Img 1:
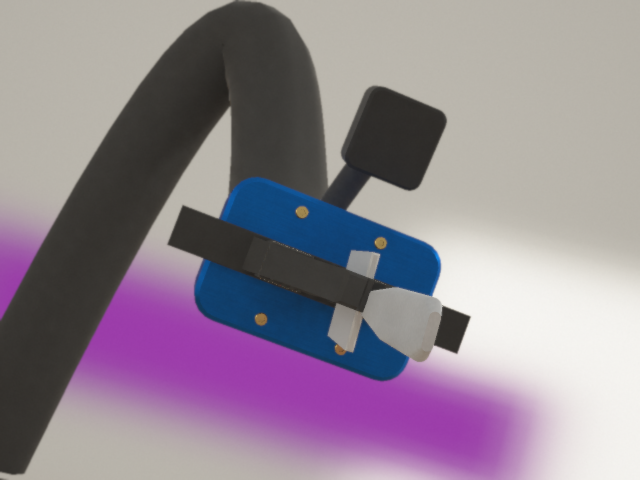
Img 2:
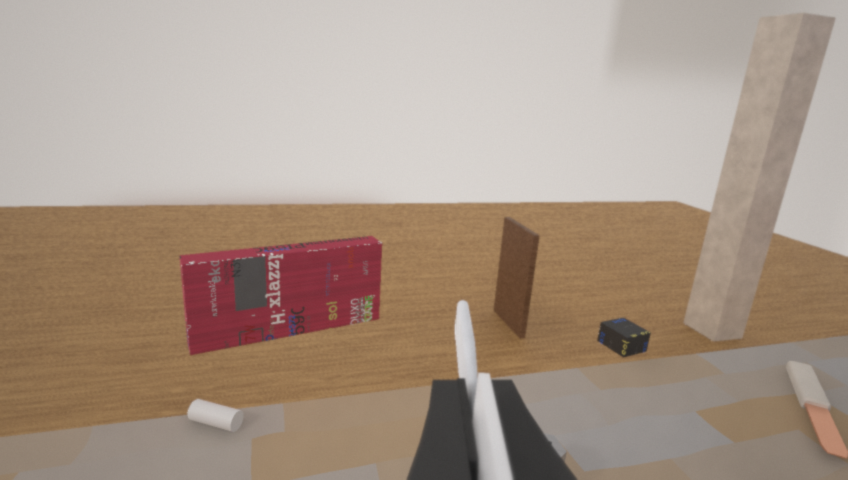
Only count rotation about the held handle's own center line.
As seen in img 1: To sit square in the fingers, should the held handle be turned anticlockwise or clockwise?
Clockwise
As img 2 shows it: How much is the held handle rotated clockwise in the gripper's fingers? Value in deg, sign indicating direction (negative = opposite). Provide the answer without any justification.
+5
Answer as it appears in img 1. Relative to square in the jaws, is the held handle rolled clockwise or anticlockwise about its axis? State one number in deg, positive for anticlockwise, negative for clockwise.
+5
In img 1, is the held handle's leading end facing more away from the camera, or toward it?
Toward
